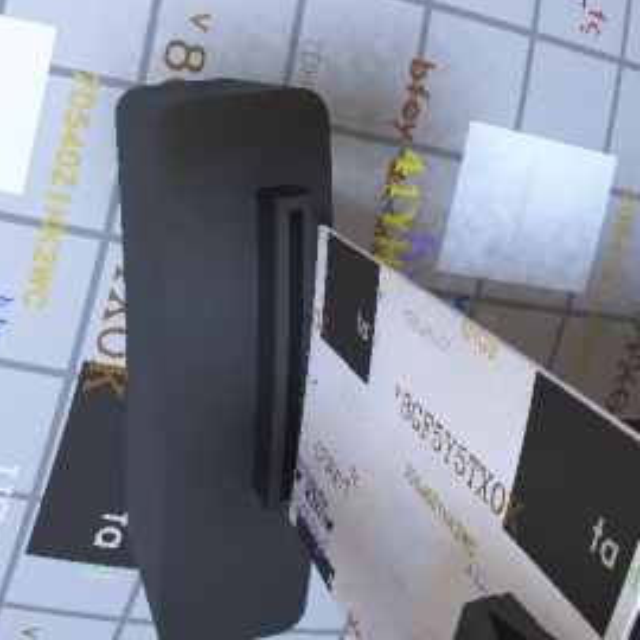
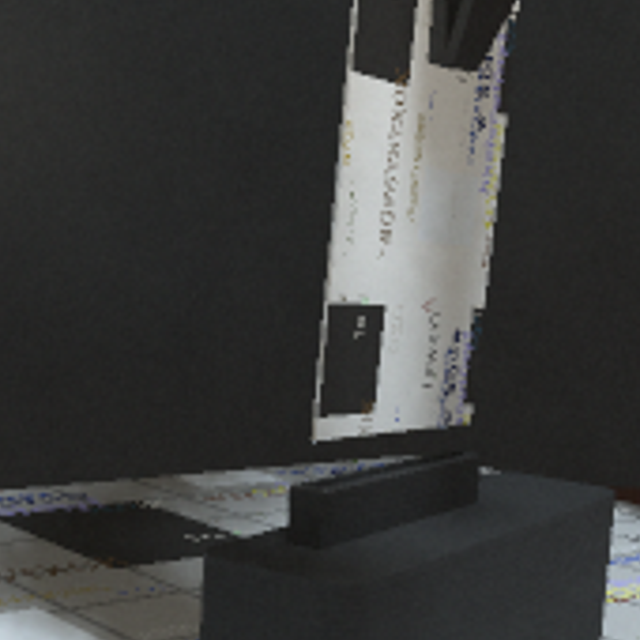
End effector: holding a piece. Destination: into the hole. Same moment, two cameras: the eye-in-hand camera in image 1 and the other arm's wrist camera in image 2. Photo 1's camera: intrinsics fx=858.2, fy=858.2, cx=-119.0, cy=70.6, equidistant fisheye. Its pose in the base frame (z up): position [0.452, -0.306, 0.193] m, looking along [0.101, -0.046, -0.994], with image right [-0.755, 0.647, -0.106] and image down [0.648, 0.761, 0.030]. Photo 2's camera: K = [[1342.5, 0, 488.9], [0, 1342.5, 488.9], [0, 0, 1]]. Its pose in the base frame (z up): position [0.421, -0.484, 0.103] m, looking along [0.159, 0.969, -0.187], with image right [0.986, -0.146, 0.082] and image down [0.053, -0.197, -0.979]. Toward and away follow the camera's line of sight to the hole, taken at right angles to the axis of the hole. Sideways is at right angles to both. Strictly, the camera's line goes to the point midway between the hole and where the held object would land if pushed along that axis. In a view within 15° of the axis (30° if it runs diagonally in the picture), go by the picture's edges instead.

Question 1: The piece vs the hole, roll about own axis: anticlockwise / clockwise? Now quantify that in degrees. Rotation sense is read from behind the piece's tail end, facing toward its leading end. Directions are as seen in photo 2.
Clockwise, 3 deg
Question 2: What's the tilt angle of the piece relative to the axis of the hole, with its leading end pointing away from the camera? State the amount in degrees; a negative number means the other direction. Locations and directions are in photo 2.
0
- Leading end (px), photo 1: (308, 380)
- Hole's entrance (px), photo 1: (294, 364)
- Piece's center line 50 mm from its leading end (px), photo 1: (435, 536)
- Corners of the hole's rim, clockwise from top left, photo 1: (288, 210), (303, 208), (293, 498), (279, 501)
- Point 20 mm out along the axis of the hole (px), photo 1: (337, 408)
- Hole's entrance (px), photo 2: (394, 467)
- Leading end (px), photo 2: (397, 431)
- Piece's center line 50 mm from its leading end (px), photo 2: (426, 169)
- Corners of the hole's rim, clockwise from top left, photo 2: (307, 484), (456, 451), (467, 453), (319, 487)
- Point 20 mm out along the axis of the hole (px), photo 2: (401, 365)
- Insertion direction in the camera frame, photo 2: [-0.08, 0.98, 0.19]
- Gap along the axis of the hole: 7.1 mm
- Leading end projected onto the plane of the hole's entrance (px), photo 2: (395, 467)
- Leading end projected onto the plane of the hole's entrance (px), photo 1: (294, 365)
